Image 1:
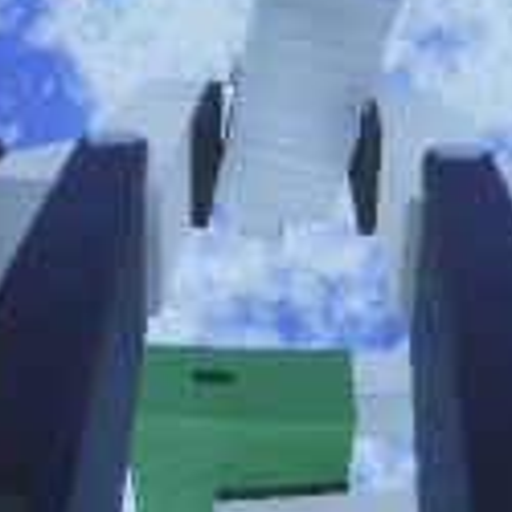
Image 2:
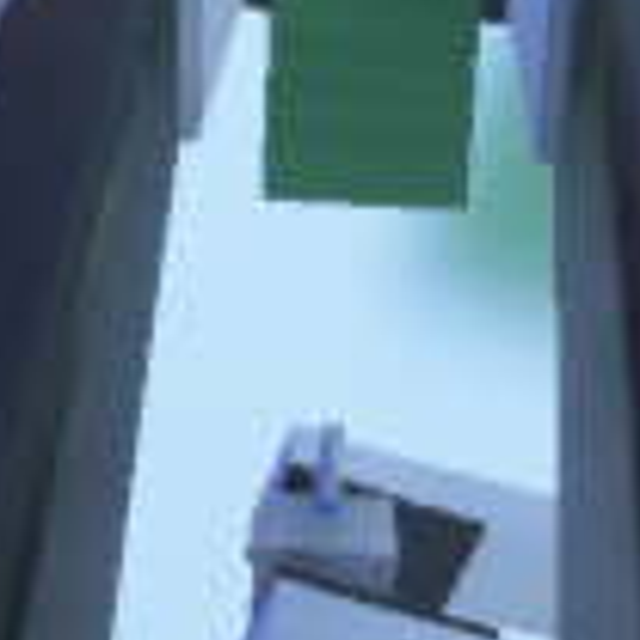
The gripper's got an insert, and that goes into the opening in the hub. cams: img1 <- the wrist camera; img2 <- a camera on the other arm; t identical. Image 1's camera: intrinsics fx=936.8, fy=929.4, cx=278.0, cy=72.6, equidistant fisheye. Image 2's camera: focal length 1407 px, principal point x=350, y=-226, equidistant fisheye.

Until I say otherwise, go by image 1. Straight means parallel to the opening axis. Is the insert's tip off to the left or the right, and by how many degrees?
The left, 10.6°

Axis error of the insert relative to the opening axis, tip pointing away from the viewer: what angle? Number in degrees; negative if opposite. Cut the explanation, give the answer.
0.6

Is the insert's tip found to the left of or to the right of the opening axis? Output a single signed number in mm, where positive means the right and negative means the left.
6.7

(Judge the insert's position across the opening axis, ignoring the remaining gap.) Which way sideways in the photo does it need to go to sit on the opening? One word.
left
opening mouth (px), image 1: x=213, y=376
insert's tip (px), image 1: x=258, y=237
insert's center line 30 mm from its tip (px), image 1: x=309, y=52
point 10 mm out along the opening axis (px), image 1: x=212, y=333
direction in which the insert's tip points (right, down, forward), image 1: [-0.21, 0.84, 0.49]
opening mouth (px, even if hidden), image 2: x=357, y=129
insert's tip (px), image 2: x=331, y=432
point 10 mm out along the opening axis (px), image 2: x=351, y=228
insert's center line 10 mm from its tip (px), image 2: x=326, y=525
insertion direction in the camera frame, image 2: [0.05, -1.00, -0.03]
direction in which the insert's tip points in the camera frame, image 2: [0.06, -0.99, 0.15]
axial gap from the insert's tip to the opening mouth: 29.1 mm
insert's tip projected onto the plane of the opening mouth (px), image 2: x=348, y=150
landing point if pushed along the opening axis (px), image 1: x=255, y=375
